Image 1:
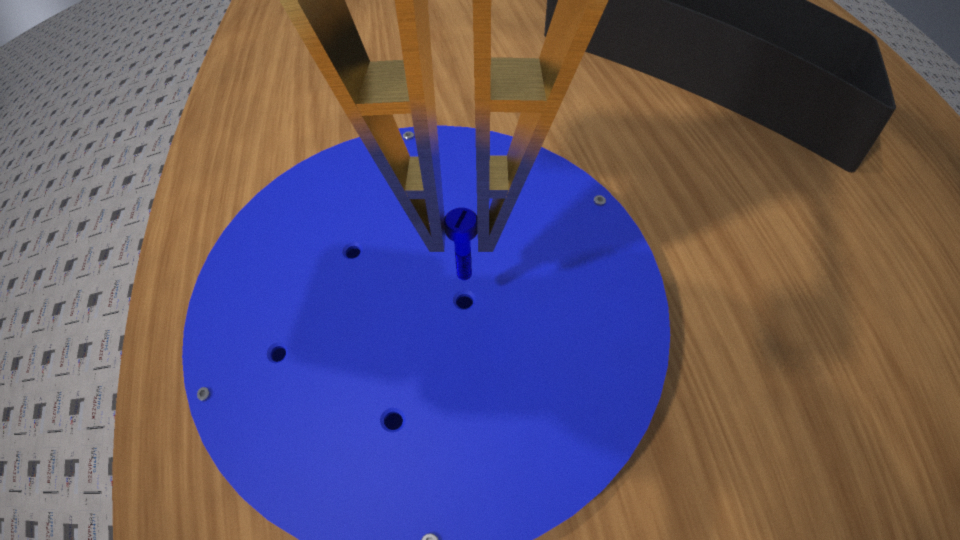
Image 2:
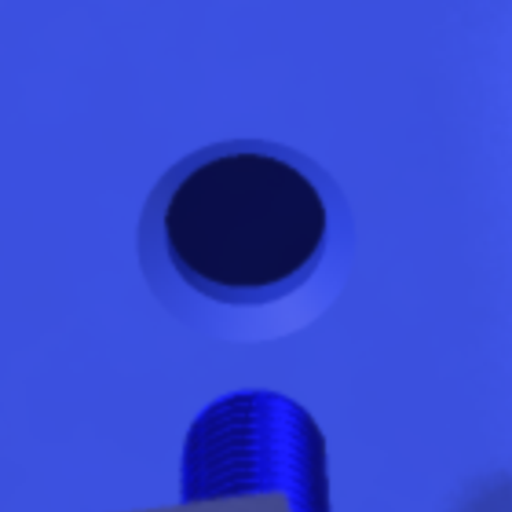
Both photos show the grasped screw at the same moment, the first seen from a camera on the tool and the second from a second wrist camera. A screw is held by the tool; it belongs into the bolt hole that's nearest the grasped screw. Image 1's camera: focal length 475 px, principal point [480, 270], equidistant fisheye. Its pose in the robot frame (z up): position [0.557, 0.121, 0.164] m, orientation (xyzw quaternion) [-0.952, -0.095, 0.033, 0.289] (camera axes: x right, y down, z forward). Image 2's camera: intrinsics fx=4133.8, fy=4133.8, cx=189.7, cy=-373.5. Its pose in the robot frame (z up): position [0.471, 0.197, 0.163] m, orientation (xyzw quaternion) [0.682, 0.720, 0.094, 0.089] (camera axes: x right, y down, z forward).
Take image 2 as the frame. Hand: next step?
Shift the screw 1 mm toward the camera. Then slide it straight in.

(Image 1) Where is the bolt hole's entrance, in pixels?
[464, 299]

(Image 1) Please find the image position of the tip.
[464, 274]

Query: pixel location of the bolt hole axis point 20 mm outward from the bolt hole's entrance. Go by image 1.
[462, 268]

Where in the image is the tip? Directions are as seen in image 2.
[253, 452]

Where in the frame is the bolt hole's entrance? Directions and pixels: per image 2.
[246, 241]

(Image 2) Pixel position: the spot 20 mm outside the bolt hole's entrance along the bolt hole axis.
[254, 484]

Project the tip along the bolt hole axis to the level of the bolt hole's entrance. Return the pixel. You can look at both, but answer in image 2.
[247, 255]

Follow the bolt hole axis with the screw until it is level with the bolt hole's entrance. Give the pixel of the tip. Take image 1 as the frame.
[466, 299]
